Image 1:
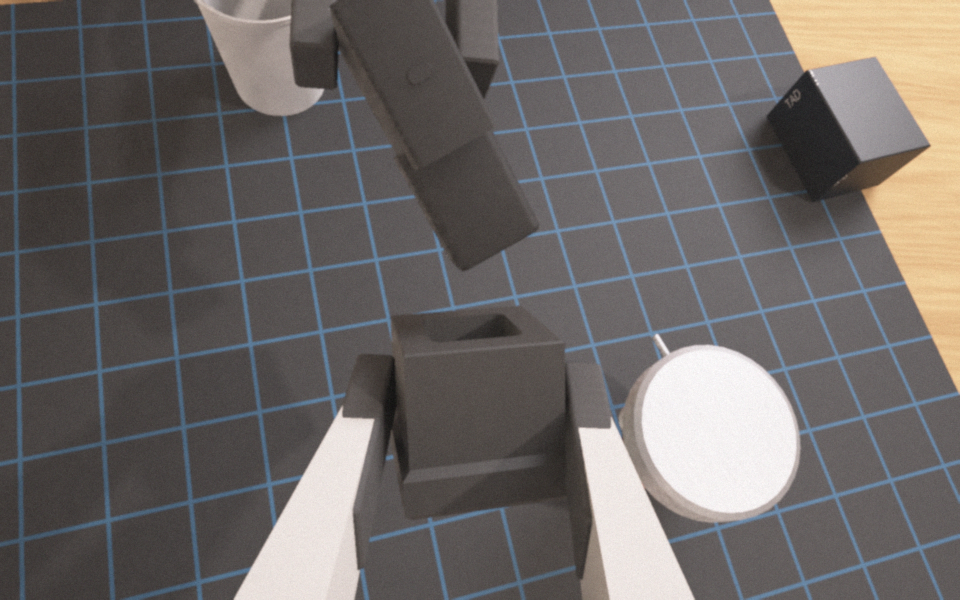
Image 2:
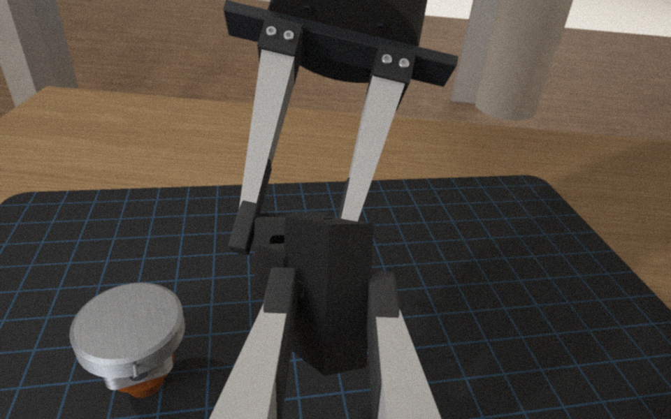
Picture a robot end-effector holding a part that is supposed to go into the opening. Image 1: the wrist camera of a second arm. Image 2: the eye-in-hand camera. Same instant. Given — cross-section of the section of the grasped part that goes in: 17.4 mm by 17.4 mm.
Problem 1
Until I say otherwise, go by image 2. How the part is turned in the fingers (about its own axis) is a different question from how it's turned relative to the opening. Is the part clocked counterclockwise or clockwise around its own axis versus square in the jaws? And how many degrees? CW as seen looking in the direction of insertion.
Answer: 0°
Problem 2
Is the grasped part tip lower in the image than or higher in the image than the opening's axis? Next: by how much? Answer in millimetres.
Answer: 1.2 mm lower
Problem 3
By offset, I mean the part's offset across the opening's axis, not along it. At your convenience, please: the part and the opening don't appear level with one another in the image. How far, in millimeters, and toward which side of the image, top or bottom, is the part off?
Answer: Toward the bottom, 1.2 mm
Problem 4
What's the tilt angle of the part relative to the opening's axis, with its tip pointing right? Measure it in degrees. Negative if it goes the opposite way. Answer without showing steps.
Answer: -26
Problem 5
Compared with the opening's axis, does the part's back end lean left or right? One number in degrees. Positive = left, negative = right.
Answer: -26
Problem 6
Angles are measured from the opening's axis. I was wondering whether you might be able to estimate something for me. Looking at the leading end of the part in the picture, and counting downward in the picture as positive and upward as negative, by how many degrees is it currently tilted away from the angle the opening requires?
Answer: -2°
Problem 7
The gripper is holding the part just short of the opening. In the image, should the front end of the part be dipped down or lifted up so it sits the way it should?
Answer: down
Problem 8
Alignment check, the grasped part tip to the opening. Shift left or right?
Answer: right
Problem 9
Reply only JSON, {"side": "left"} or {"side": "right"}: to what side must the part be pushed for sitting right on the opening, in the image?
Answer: {"side": "right"}
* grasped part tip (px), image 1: (493, 245)
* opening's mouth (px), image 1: (470, 326)
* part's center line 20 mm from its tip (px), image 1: (445, 153)
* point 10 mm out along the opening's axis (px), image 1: (468, 277)
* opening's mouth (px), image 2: (291, 257)
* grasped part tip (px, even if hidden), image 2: (276, 267)
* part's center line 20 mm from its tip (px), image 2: (302, 278)
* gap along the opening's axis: 15.8 mm
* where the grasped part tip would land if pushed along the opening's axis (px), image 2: (277, 260)
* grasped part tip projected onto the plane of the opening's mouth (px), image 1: (495, 323)
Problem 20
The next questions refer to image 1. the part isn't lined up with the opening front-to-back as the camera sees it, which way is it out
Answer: back, away from the camera
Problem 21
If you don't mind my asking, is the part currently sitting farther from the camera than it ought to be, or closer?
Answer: farther
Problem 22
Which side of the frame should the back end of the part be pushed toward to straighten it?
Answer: Right
